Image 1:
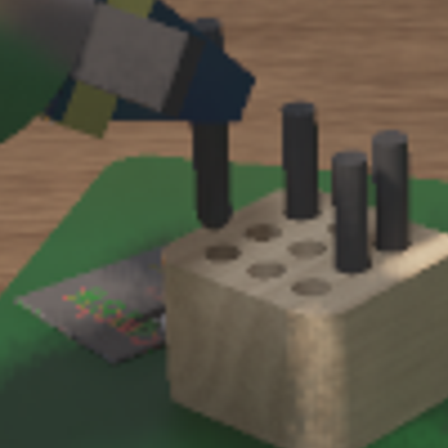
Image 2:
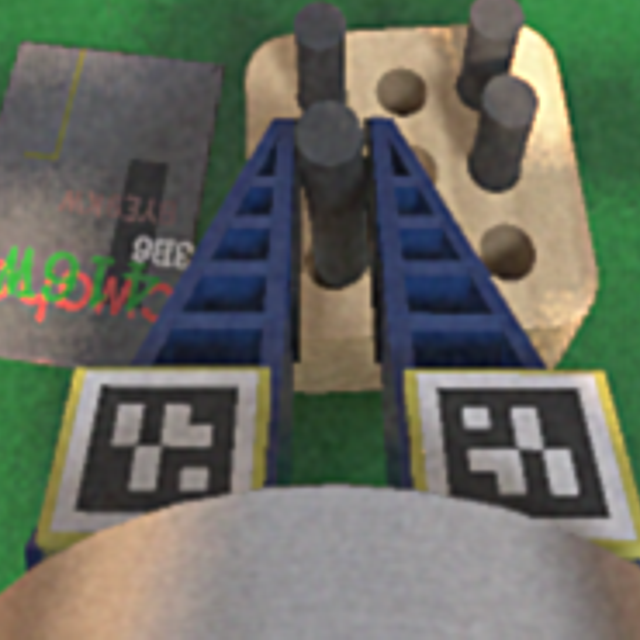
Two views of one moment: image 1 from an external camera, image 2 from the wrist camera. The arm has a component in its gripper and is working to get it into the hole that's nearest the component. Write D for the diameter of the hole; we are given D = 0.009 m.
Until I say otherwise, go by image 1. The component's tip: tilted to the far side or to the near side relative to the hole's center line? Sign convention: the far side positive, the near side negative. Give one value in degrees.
-2
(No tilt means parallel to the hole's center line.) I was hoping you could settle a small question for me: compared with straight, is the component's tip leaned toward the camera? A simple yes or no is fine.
Yes
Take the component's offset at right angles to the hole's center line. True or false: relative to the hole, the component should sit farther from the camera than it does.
True
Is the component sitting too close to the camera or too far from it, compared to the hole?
Too close
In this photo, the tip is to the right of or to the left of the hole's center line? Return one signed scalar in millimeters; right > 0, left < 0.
-1
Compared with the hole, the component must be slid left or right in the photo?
Right
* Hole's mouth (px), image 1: [221, 253]
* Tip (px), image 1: [215, 228]
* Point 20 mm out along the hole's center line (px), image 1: [217, 173]
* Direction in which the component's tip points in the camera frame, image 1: [0.07, 0.92, 0.38]
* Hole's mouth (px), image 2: [333, 261]
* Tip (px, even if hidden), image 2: [342, 266]
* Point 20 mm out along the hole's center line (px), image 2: [332, 219]
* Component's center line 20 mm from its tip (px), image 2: [337, 218]
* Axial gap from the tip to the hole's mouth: 8 mm
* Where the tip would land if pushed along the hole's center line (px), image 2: [342, 281]
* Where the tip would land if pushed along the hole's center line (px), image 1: [216, 259]
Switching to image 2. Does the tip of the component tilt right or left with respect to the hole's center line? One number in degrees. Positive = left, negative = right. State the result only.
-2
